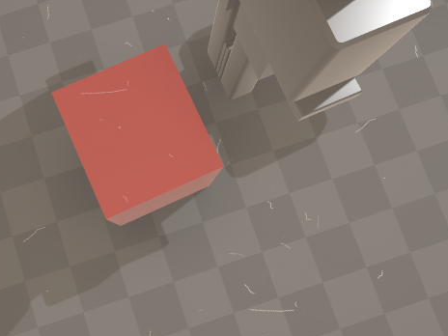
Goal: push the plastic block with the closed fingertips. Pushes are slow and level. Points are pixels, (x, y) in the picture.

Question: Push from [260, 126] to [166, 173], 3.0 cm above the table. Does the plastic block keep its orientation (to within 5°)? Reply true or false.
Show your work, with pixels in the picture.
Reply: In the picture, it goes mostly left.
The center of mass is at [140, 145].
The push's line passes below the center of mass.
Pushing left, below the center of mass, turns it clockwise.
Answer: false
